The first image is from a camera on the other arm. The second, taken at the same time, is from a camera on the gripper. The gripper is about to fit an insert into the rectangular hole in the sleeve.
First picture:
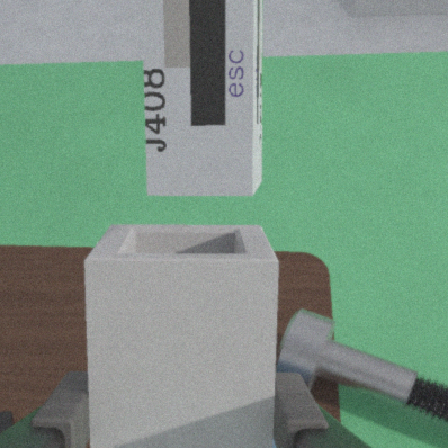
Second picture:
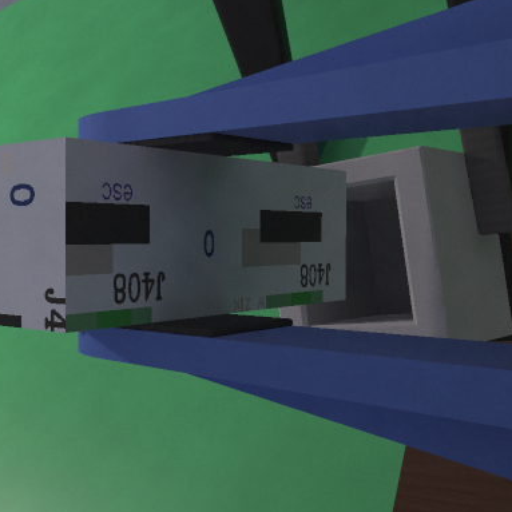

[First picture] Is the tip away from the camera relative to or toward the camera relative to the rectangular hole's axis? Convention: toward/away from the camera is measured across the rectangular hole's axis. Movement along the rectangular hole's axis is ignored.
toward
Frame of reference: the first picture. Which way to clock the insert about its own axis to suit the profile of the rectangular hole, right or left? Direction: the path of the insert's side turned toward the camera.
right
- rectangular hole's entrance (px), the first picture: [184, 239]
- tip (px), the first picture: [208, 188]
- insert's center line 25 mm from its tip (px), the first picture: [207, 36]
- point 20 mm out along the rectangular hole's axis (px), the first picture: [184, 127]
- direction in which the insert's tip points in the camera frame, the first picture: [0.01, 0.96, 0.27]
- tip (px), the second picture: [300, 235]
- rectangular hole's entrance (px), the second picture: [347, 255]
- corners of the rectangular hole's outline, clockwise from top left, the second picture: [290, 196], [392, 179], [412, 321], [306, 325]
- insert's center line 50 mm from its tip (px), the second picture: [163, 235]
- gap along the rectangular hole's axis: 10 mm
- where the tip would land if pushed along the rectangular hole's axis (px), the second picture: [322, 235]
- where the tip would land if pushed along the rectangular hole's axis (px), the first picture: [208, 244]
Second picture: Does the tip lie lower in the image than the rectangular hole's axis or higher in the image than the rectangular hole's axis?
higher
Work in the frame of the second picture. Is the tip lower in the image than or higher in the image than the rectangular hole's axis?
higher
